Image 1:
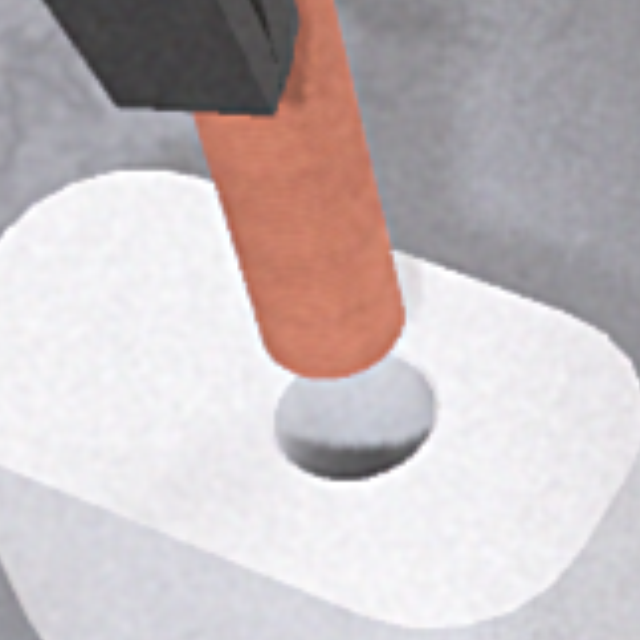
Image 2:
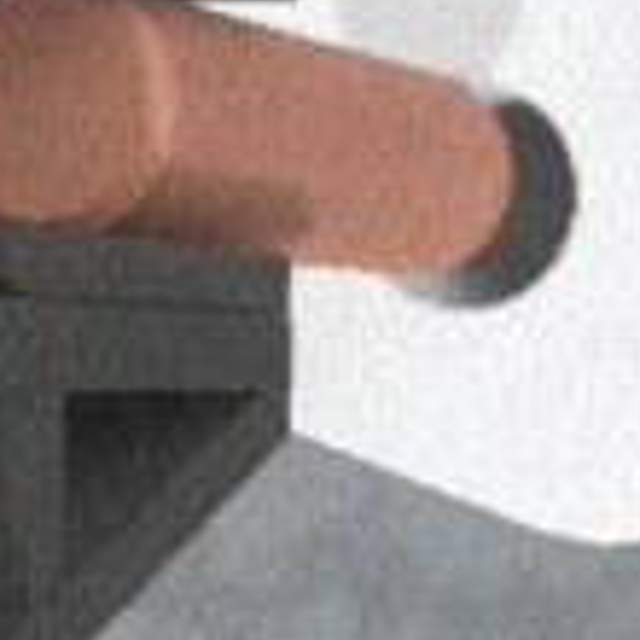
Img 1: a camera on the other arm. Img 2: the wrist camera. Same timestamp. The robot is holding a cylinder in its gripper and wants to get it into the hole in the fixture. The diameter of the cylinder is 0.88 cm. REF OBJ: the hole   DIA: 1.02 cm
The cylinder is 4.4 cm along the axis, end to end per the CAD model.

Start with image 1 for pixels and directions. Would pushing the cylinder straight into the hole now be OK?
Yes. It's lined up and straight, so guide it straight in.
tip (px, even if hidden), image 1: [334, 328]
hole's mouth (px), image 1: [353, 411]
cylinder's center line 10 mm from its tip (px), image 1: [305, 221]
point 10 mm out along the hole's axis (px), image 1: [327, 312]
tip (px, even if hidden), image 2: [415, 174]
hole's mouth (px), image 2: [463, 194]
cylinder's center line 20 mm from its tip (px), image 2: [271, 146]
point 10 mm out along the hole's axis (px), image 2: [402, 182]
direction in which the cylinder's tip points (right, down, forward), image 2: [0.27, -0.02, 0.96]
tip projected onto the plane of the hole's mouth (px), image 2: [463, 183]
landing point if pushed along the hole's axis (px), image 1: [354, 405]
